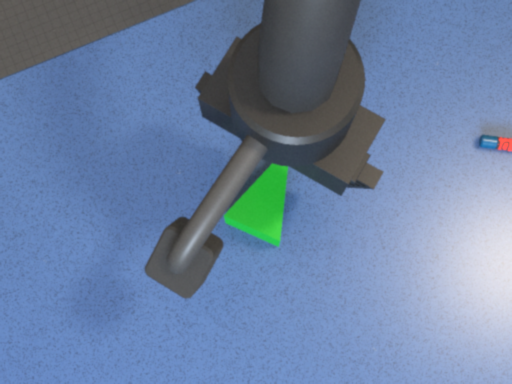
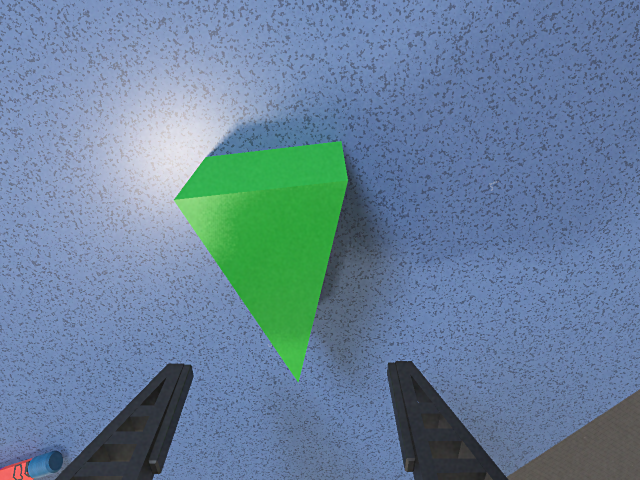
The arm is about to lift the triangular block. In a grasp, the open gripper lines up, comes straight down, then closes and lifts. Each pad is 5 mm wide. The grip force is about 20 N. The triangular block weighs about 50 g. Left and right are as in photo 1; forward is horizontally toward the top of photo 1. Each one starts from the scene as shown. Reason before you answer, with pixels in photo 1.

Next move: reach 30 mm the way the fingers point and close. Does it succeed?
Open fingertips: [249, 149] and [315, 186]
Their height above the table: 13 mm
Way in: clear.
The fingers overlap it by 23 mm from their tips.
Width at the pads: 10 mm
Once gripped, the pads press on it about 20° from head-on.
Weight: about 50 g
Center of mass: [264, 204], 32 mm horizontally from the middle of where it's gripped
The pads can hold that.
Answer: Yes.

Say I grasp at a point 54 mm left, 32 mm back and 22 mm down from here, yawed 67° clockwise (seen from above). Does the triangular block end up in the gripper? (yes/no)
Open fingertips: [205, 245] and [216, 168]
Their height above the table: 20 mm
Way in: clear.
Between the pads: nothing. They close 9 mm to the side of it.
Answer: no
